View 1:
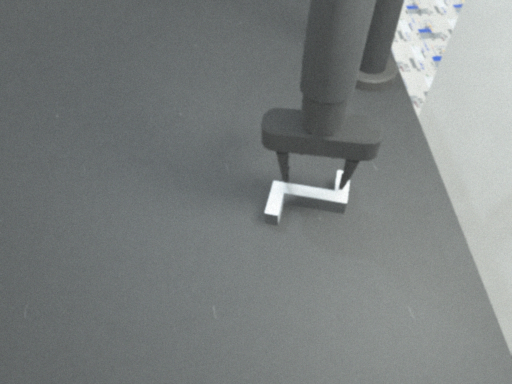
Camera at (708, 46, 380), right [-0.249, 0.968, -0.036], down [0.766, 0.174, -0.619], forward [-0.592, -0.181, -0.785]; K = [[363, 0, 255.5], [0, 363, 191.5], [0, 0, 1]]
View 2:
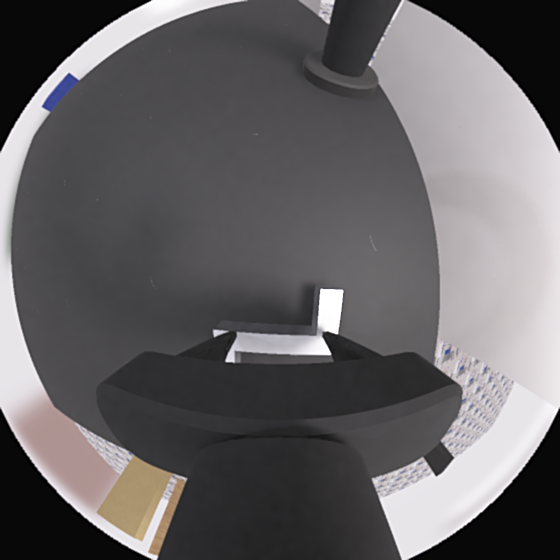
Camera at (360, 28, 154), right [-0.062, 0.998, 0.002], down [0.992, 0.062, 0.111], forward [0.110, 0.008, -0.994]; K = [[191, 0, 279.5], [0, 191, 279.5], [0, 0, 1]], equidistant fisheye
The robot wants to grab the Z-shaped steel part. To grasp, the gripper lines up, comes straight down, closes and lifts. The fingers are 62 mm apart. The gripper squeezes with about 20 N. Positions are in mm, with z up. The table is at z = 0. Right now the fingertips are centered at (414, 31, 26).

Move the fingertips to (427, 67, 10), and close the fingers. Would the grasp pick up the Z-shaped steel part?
No

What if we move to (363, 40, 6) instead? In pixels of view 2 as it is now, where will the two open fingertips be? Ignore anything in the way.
(255, 262) and (333, 263)

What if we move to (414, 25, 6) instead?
(234, 324) and (310, 324)

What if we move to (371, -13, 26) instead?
(181, 271) and (264, 270)

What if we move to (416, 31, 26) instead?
(236, 336) and (321, 336)

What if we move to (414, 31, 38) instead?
(233, 340) and (325, 341)
